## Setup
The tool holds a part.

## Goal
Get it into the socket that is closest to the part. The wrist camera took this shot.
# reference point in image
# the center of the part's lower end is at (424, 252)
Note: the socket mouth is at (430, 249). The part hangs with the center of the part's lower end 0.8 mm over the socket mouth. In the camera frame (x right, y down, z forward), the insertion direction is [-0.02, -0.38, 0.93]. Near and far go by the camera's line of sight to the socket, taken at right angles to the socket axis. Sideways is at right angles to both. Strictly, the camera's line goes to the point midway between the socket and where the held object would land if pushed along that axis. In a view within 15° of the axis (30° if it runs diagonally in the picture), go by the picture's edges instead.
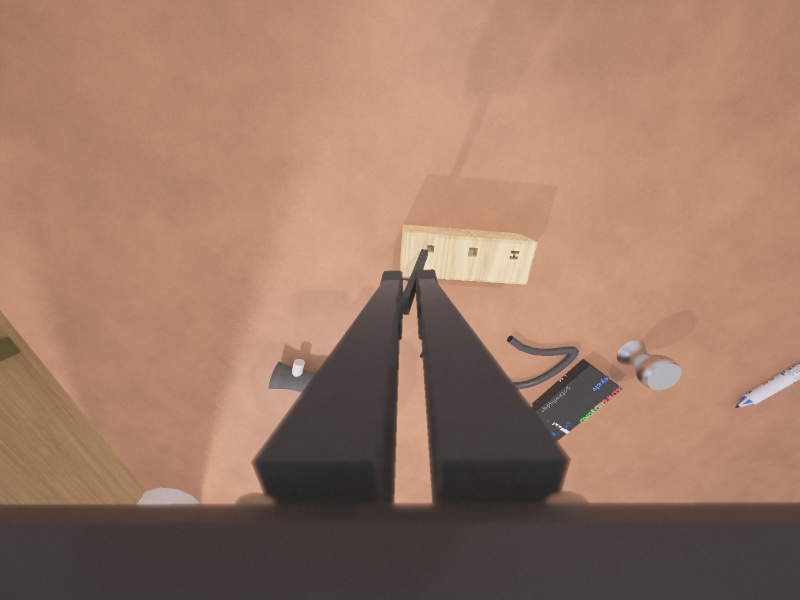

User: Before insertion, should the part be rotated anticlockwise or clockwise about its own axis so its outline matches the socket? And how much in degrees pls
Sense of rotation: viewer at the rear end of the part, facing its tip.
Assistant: Unclear from this view: probably between 16° clockwise and 21° anticlockwise. I'd look again from closer, or from another side.
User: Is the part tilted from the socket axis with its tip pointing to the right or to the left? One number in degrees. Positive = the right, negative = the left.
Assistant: 12
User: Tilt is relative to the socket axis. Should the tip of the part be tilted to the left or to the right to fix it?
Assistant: The tip should be tilted to the left.
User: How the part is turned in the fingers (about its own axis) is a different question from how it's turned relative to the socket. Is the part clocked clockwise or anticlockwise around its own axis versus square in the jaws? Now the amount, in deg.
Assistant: Hard to tell from this view: probably between 32° clockwise and 4° anticlockwise. A closer look or another angle would help.
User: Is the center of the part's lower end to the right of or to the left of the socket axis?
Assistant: Left
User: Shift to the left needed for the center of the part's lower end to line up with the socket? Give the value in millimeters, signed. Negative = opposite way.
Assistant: -5
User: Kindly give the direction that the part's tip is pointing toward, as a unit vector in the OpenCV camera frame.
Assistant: [0.18, -0.42, 0.89]
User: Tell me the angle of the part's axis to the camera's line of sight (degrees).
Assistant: 18°
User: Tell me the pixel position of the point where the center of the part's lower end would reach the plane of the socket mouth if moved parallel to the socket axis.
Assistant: (424, 252)
